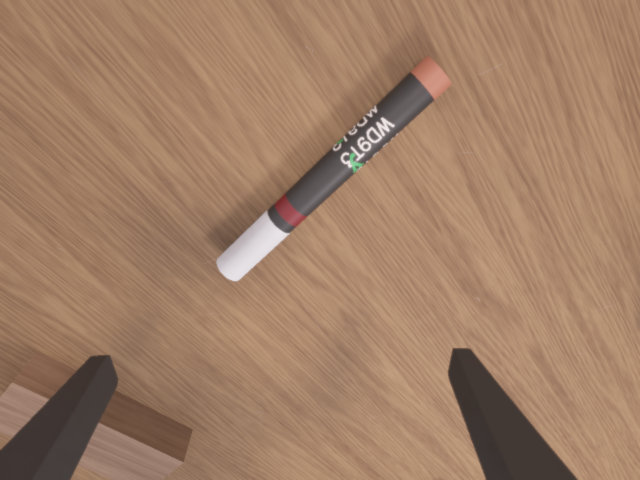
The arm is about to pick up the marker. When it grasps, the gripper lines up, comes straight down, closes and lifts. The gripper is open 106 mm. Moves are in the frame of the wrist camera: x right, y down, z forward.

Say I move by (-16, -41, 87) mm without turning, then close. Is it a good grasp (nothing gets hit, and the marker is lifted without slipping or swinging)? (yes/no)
yes

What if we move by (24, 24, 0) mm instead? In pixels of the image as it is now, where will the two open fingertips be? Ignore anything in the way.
(192, 444) and (526, 437)

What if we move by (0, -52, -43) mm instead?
(11, 182) and (513, 175)
